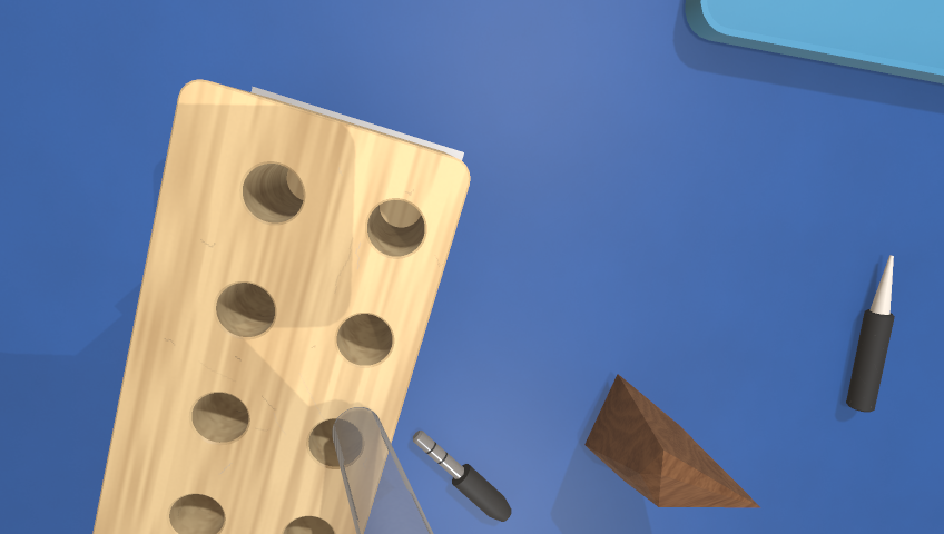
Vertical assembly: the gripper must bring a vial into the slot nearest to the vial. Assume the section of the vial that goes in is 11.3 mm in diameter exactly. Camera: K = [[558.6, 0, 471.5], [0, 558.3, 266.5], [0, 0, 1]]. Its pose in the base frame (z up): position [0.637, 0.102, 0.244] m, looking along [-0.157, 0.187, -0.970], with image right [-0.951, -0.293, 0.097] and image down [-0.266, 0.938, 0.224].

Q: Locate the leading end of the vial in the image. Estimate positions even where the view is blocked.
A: (356, 428)
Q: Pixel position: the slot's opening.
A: (335, 444)
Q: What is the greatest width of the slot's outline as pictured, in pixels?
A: 54 px
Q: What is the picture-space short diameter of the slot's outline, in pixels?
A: 48 px
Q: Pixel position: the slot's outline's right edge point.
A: (361, 448)
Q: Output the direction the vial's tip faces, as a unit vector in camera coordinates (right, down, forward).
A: [-0.34, -0.14, 0.93]
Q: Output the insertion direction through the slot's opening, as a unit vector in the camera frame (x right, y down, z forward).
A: [-0.10, -0.22, 0.97]
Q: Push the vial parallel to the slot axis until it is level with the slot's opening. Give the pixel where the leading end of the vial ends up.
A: (356, 425)
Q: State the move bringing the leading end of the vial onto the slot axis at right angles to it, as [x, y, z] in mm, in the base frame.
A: [3.6, 5.9, 0.0]
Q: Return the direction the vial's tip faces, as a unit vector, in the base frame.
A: [0.21, 0.15, -0.97]
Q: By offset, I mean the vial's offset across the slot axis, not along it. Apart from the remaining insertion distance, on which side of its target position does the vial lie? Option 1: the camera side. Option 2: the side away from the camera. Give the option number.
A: 1
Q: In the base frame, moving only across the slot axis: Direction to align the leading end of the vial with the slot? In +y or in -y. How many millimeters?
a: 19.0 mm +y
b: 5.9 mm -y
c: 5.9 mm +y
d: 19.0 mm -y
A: c
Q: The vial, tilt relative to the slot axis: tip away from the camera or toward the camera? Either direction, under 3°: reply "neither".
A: Away
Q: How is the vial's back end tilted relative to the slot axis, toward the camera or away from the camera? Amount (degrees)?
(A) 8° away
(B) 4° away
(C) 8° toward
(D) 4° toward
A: C
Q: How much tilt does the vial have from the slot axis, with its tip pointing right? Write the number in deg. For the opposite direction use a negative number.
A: -13
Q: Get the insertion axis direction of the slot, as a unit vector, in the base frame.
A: [0.00, 0.00, -1.00]
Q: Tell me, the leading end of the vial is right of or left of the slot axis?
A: Right
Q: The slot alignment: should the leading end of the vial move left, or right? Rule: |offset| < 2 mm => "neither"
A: Left
